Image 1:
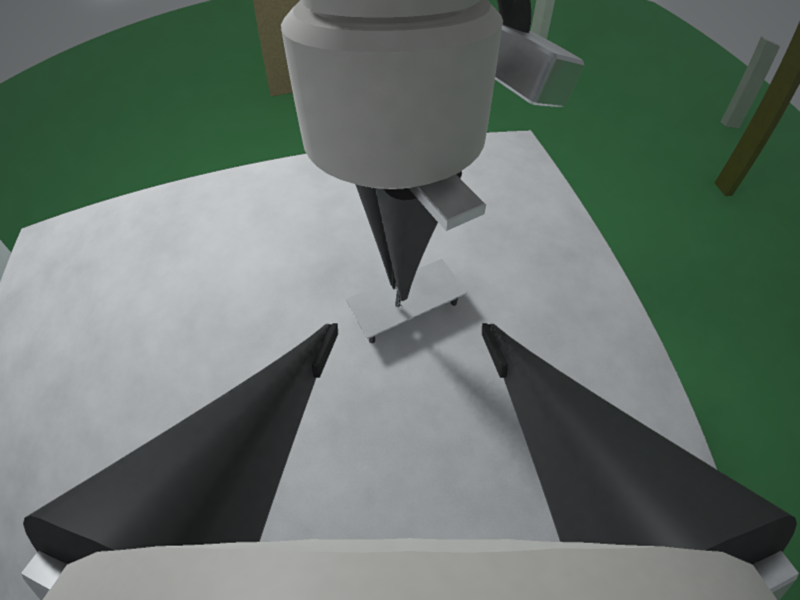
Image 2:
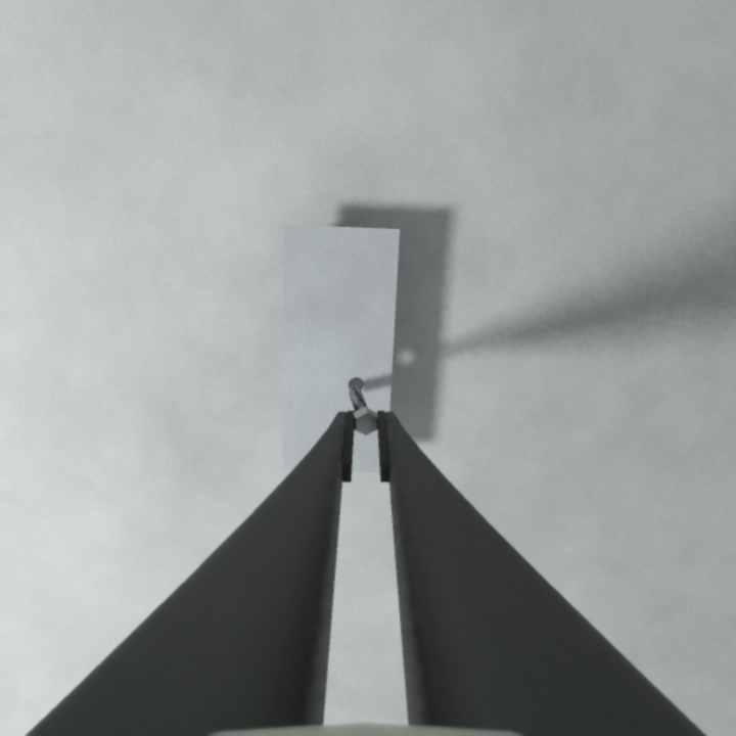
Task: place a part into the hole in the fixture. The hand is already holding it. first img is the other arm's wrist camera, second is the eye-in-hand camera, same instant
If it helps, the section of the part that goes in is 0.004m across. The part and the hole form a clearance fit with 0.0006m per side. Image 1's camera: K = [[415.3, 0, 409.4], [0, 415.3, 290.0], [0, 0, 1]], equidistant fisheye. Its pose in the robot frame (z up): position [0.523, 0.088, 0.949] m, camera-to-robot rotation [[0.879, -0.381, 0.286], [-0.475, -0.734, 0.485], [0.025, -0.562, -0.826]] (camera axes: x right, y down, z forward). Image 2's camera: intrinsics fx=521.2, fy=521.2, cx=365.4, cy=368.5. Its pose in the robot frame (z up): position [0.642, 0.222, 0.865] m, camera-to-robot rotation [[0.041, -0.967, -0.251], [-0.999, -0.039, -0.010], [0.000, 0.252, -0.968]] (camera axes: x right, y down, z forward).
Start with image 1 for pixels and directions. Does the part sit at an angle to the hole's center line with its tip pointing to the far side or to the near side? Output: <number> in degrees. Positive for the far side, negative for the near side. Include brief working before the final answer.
If it were straight, the part would be seen about 32° from end-on
It's seen about 26° from end-on
Its back end leans 32 - 26 = 6° to the near side, so its tip points to the far side
So: +6
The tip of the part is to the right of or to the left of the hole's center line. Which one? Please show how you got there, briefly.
Tip at (397, 305), hole at (399, 307)
Gap along the axis ≈ 3.2 mm
Pushed straight in, it lands at (397, 307)
Its miss has a component of 1.7 px left
Scale that way ≈ 1.44 px/mm
Offset = 1.7 / 1.44 = 1.2 mm
So: Left
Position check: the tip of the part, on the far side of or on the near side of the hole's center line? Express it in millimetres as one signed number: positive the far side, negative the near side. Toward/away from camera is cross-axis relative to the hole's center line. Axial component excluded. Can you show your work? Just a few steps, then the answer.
Image 1: tip at (397, 305), hole at (399, 307)
Image 2: tip at (354, 391), hole at (356, 385)
Let g be the gap along the axis, d the offset away from image 1's camera, and s the offset to the right in image 1
s ≈ -1.2 mm
In image 1 it looks 1.6 mm out along the axis: 0.53 g + 0.85 d = 1.6
In image 2 it looks -0.4 mm across the axis (right is positive): -0.9 d + 0.44 s = -0.4
Solving: g = 3.2 mm, d = -0.1 mm
So: -0.1
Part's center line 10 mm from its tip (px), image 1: (398, 298)
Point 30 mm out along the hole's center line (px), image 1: (399, 282)
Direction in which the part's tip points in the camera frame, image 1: [-0.09, 0.47, 0.88]
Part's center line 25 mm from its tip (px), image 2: (364, 417)
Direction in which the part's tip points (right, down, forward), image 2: [-0.13, -0.24, 0.96]
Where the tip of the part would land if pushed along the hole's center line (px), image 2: (354, 388)
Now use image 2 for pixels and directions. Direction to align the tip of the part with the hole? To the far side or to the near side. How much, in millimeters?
Near side, 1.2 mm
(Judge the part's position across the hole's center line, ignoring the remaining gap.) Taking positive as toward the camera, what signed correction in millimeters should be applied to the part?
+1.2 mm
